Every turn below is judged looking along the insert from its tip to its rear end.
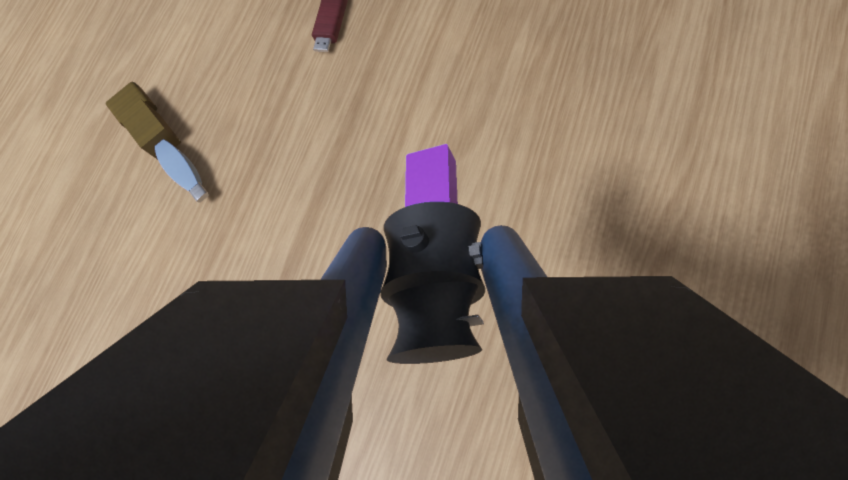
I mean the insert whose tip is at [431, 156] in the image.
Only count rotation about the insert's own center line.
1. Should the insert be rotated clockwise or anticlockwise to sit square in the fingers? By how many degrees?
20 deg anticlockwise
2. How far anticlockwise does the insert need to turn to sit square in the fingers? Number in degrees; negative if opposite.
20
